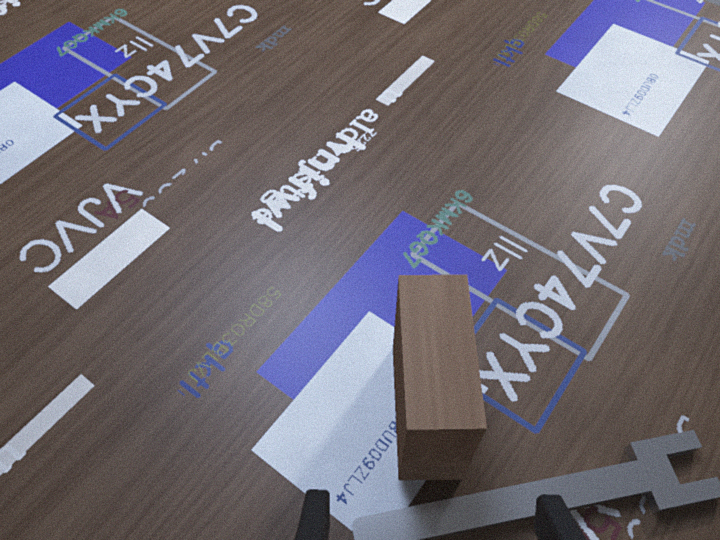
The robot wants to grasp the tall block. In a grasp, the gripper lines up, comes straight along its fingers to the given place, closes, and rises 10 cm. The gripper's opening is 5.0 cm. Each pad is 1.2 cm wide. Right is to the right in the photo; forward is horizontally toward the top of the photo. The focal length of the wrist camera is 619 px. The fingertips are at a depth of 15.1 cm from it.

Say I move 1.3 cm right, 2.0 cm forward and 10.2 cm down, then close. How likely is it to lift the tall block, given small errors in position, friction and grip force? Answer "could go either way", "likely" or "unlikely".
unlikely

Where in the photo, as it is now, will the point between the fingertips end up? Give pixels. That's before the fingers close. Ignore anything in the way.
(439, 516)
